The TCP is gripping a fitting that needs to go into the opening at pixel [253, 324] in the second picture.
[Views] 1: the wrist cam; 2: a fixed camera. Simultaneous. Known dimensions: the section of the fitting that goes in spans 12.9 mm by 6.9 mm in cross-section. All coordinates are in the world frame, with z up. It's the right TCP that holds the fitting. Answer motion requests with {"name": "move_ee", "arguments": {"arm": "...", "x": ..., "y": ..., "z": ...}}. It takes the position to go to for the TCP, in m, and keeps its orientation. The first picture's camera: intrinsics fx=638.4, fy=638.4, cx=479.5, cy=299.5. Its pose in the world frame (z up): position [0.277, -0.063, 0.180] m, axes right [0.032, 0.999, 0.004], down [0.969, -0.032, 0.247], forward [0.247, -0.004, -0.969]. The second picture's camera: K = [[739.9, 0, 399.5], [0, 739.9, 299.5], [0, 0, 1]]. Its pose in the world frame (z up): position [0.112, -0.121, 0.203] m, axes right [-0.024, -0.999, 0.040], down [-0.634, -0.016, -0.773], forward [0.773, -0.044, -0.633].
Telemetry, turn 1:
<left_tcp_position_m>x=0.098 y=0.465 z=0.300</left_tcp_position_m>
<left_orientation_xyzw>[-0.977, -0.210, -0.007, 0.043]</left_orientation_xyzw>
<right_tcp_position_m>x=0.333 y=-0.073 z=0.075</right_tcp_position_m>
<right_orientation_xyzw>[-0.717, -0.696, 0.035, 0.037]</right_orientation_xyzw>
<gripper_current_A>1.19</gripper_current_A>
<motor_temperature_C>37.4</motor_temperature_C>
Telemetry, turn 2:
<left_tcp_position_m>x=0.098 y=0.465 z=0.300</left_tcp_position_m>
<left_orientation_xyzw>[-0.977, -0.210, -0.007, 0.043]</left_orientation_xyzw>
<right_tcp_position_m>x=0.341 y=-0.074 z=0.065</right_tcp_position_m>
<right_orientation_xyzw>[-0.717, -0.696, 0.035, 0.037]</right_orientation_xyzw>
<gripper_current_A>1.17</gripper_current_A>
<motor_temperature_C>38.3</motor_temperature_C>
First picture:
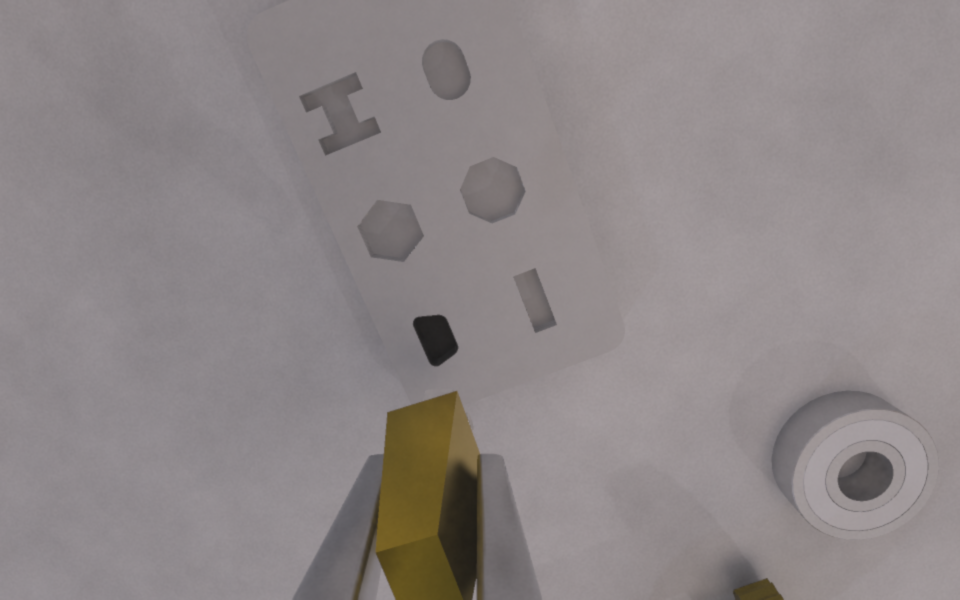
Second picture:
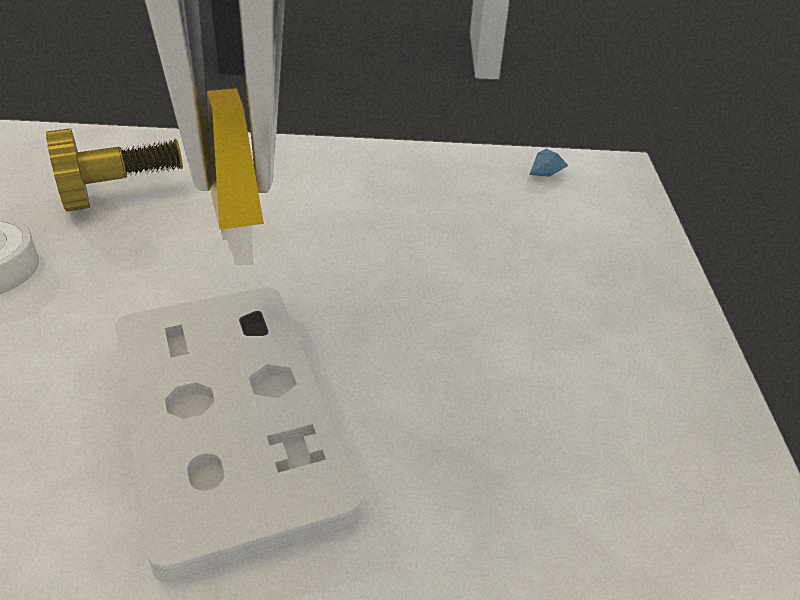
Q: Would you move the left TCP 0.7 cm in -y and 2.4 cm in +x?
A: {"name": "move_ee", "arguments": {"arm": "left", "x": 0.122, "y": 0.458, "z": 0.300}}
